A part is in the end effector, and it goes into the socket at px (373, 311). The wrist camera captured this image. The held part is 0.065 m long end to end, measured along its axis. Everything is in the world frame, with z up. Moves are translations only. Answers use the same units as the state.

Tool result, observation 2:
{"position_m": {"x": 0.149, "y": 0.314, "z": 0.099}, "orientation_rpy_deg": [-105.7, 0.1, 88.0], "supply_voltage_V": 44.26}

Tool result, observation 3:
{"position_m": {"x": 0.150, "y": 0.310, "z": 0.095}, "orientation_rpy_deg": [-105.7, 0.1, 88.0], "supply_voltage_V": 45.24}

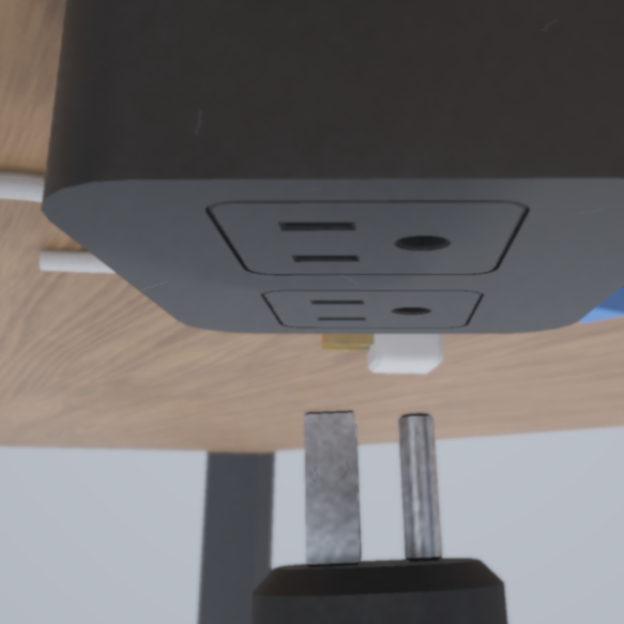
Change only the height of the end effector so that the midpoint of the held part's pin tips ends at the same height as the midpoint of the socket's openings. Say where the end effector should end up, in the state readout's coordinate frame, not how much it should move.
{"x": 0.150, "y": 0.310, "z": 0.078}
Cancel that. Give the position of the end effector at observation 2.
{"x": 0.149, "y": 0.314, "z": 0.099}
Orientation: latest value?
[-105.7, 0.1, 88.0]
